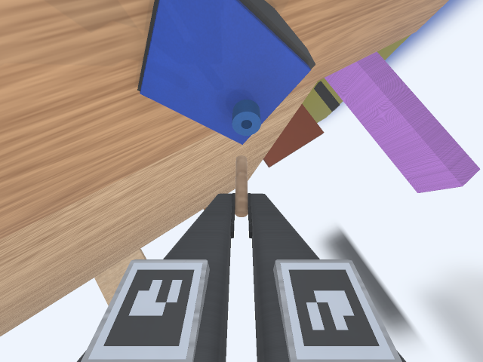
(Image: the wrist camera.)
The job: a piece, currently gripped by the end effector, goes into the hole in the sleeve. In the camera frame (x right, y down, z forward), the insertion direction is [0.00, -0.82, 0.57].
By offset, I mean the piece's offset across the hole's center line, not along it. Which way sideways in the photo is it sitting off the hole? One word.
left
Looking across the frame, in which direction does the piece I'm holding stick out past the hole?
To the left.
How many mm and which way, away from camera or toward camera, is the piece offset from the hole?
2.2 mm away from the camera.
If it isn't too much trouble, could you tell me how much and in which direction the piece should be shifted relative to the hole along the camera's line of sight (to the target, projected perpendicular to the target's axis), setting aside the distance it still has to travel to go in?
2.2 mm toward the camera
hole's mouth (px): (246, 124)
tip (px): (241, 158)
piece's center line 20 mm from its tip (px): (241, 192)
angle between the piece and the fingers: 16°
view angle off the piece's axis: 48°
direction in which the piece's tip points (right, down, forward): [0.00, -0.82, 0.57]
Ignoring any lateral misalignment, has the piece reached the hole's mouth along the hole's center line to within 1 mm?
no
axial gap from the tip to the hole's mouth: 23.4 mm
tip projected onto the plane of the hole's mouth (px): (241, 127)
